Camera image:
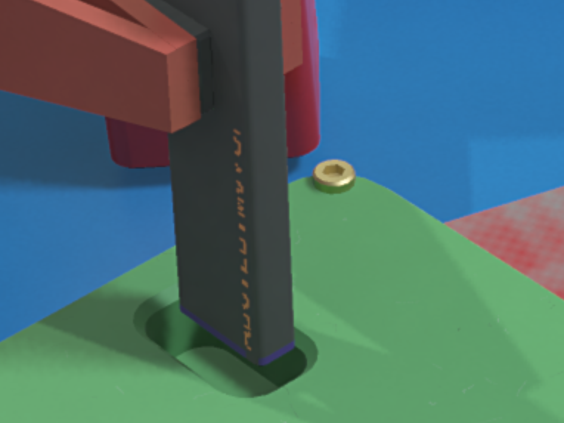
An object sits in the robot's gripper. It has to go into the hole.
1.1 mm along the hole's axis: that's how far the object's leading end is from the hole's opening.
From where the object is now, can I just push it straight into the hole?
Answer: Yes. It's lined up and straight, so push it straight in.
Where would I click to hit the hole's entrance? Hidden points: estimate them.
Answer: (224, 336)
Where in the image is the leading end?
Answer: (237, 330)
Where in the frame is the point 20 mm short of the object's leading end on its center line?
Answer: (229, 195)
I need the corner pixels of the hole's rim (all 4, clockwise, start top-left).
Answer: (130, 317), (205, 275), (320, 355), (245, 399)
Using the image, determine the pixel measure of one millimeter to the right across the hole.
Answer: 8.4
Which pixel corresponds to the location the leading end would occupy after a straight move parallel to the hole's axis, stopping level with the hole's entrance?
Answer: (237, 338)
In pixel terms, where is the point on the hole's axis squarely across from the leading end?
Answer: (224, 328)
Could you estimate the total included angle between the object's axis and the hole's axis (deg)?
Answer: 0°
